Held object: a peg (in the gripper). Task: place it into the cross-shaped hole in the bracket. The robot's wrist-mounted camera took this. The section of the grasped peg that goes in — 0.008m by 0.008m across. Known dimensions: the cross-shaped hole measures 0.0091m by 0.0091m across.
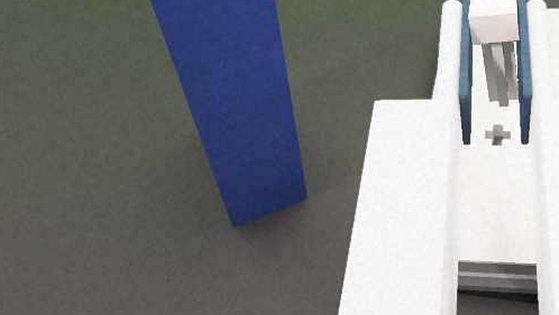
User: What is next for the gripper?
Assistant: Tilt the peg's back end 4 degrees right and 12 degrees closer to the camera, pivoting on its tip. Turn it 4 degrees clockwise, as seen from its back end. Shift the peg 2.5 mm left and 21.9 mm farther from the camera. Then guide it straight in.
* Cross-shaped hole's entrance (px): (497, 134)
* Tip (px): (504, 97)
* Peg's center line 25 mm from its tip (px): (494, 14)
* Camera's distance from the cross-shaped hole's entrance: 19.5 cm
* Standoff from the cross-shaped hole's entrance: 44.2 mm
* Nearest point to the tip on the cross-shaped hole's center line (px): (492, 41)
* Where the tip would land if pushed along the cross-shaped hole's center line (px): (507, 189)
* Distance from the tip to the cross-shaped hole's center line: 22.1 mm
